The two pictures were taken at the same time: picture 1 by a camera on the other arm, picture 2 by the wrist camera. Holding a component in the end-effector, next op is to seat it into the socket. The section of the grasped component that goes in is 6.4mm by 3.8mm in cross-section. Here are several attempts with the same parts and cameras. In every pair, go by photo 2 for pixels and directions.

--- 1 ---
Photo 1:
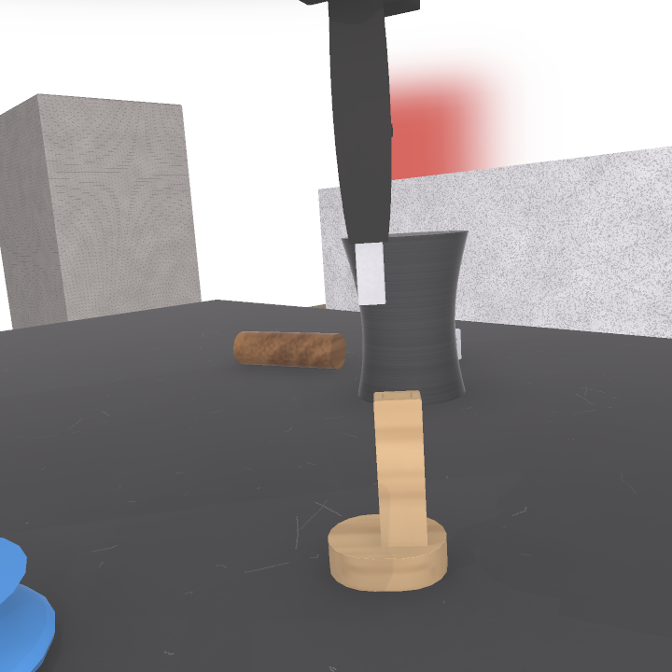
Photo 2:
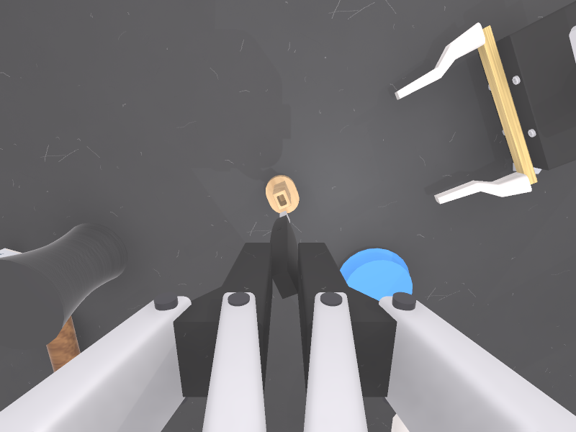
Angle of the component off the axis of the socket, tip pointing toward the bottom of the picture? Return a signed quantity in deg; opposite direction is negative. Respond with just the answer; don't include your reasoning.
0
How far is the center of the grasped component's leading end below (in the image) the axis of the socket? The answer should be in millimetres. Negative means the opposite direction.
4.4
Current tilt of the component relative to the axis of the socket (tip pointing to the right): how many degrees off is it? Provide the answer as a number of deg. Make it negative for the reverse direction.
0
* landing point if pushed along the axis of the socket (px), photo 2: [284, 206]

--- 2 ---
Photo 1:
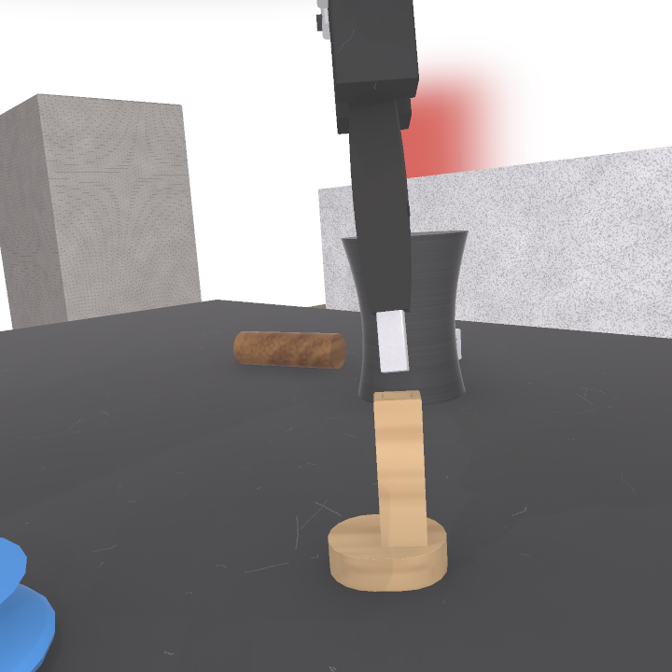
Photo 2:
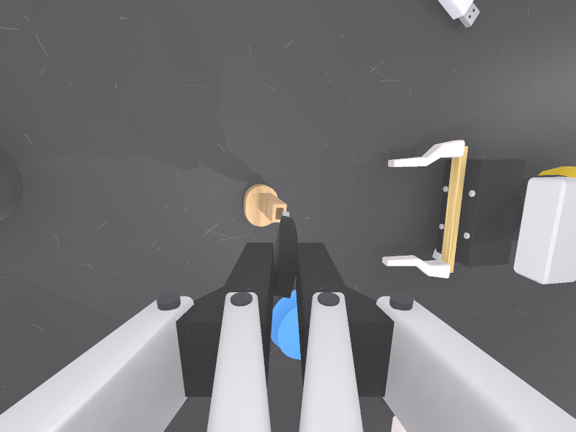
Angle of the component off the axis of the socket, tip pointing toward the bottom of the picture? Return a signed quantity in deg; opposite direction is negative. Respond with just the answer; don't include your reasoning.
-1
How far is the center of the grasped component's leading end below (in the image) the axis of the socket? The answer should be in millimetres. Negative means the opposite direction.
0.3
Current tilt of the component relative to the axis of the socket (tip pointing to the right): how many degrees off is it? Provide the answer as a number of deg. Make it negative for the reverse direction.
17
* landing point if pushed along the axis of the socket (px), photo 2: [281, 213]

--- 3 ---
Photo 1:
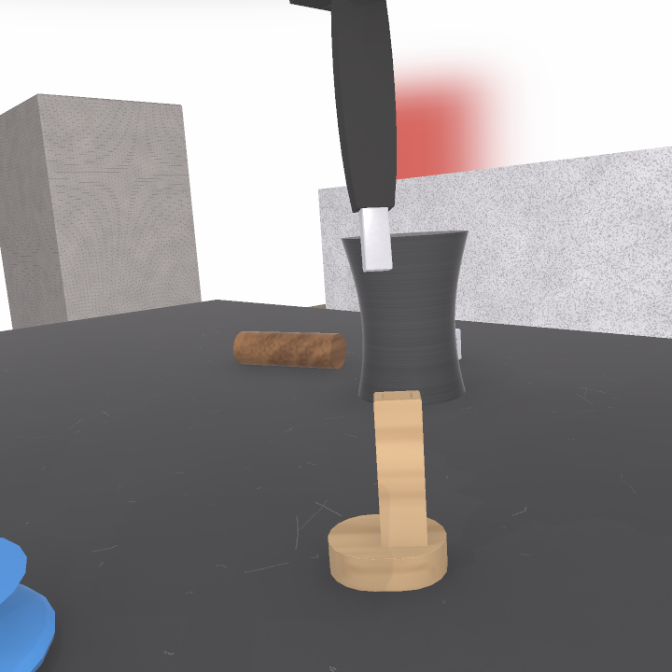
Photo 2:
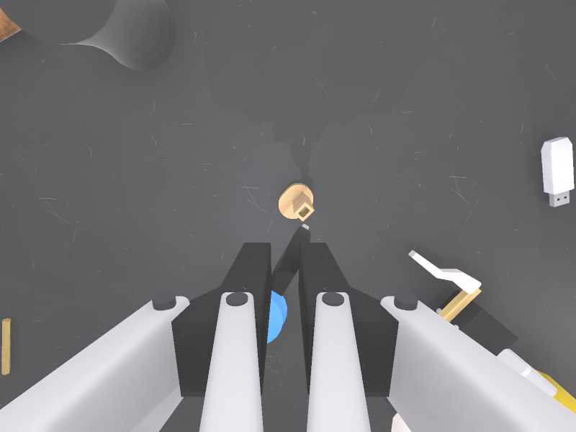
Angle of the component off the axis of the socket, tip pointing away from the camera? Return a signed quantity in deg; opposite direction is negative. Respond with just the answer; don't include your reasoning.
8
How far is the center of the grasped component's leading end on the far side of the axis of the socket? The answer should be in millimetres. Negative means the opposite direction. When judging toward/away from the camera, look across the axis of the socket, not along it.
1.7
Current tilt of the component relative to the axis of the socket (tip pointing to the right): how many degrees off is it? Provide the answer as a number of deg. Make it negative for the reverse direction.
7
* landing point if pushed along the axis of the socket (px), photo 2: [301, 215]

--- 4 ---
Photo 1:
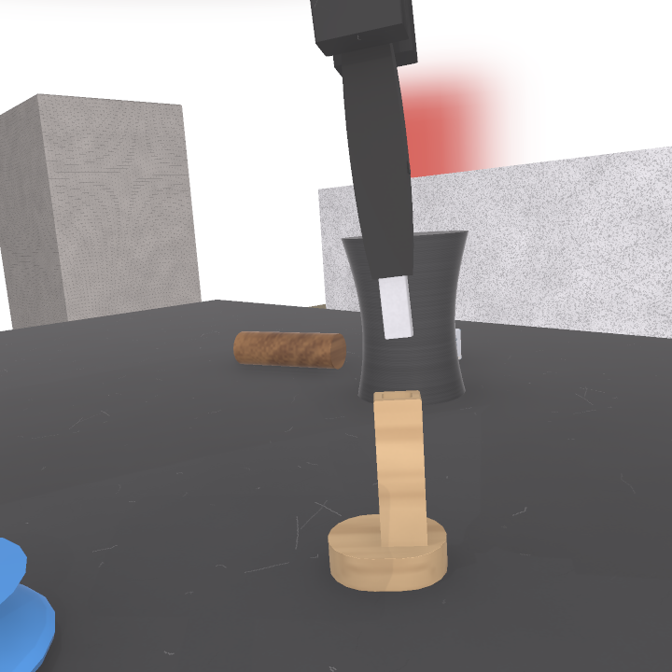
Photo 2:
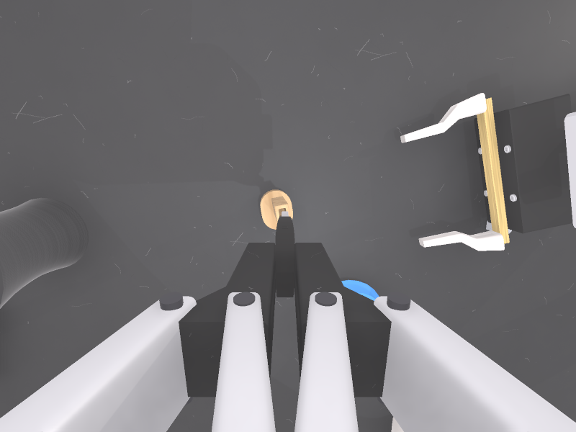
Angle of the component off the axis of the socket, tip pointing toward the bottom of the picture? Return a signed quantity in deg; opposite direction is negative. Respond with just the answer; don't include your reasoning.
-5
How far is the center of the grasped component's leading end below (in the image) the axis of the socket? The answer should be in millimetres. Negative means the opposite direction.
-1.2
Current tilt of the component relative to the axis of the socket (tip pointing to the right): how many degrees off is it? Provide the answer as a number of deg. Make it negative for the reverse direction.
6
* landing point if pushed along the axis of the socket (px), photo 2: [282, 212]

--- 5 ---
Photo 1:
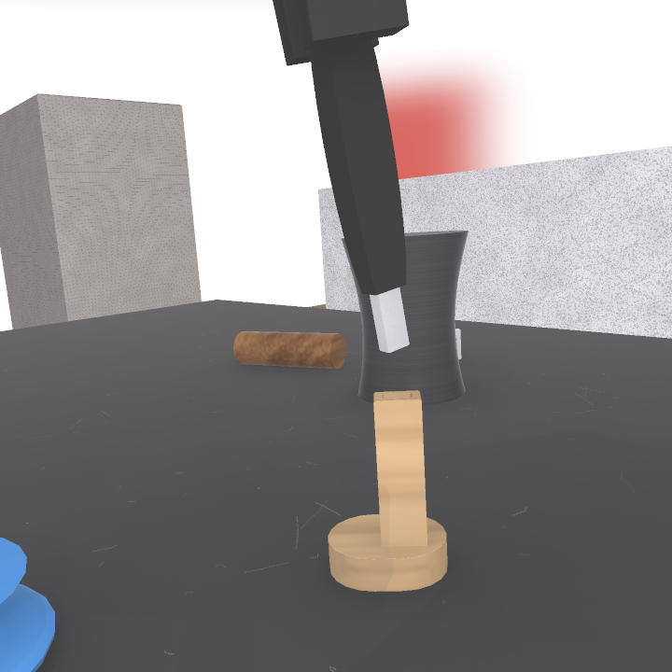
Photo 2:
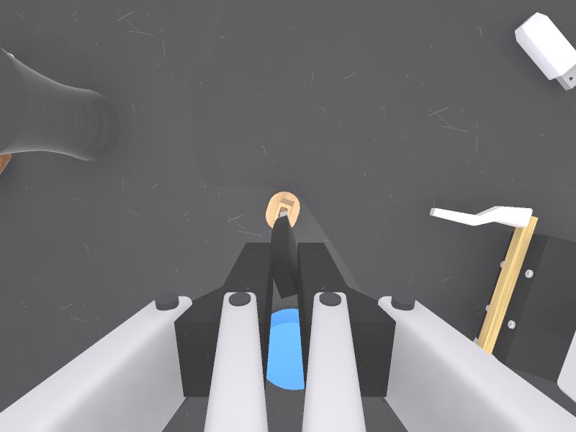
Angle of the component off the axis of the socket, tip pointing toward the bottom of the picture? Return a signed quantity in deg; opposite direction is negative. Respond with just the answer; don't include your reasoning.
-9
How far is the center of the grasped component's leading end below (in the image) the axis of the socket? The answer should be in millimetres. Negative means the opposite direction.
0.7
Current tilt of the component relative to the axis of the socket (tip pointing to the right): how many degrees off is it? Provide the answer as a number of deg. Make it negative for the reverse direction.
-4
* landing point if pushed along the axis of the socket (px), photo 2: [286, 214]
